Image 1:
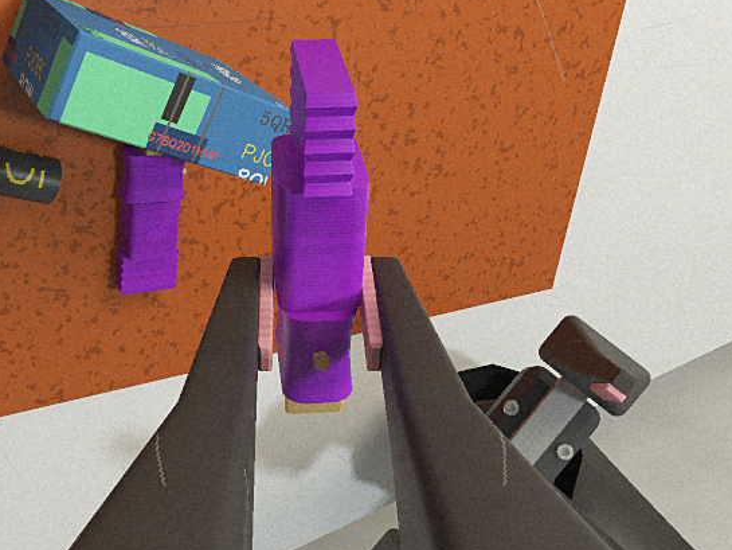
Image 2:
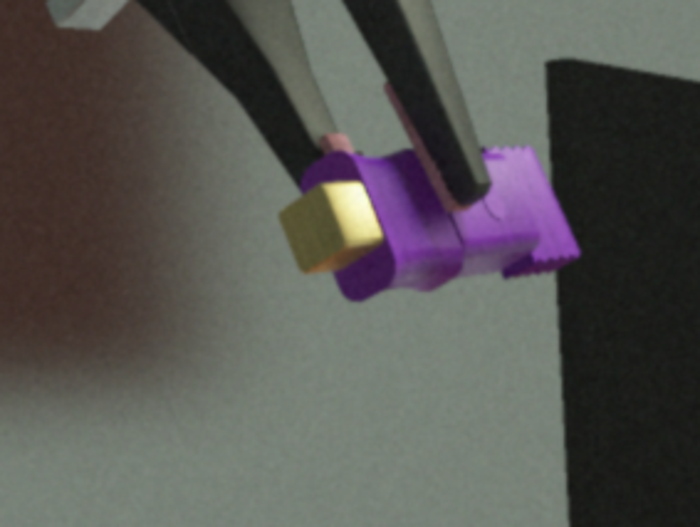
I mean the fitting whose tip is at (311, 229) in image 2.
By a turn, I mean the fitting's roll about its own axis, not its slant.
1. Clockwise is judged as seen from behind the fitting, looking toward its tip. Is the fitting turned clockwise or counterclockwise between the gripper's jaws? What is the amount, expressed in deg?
counterclockwise, 4.9°
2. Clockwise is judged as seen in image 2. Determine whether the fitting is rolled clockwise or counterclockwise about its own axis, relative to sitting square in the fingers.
clockwise
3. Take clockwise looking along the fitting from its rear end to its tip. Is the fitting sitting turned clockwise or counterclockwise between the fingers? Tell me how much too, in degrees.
counterclockwise, 4.9°
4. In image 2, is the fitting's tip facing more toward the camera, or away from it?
toward
